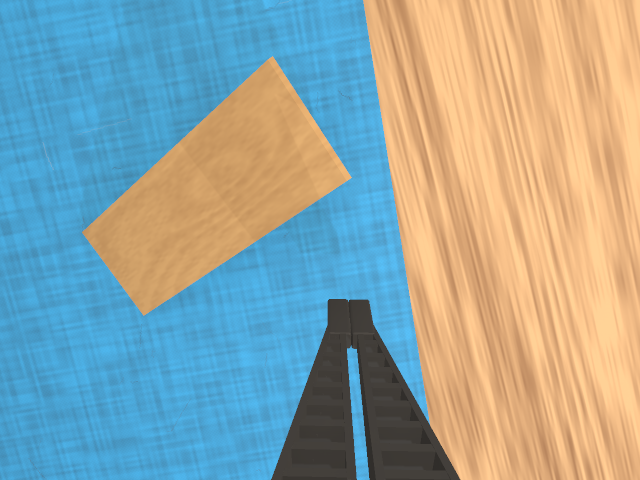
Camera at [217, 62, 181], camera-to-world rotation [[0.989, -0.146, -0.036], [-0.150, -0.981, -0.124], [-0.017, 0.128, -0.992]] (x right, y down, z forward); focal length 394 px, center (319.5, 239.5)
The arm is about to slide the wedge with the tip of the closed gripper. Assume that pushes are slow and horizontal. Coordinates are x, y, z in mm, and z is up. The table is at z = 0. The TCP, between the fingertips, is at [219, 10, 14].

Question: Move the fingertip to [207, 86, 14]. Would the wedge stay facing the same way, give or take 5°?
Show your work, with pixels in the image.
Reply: The push goes from [348, 306] to [294, 135].
In the image, it goes mostly up.
The center of mass is at [235, 186].
The push's line passes right of the center of mass.
Pushing up, right of the center of mass, turns it counterclockwise.
Answer: No.
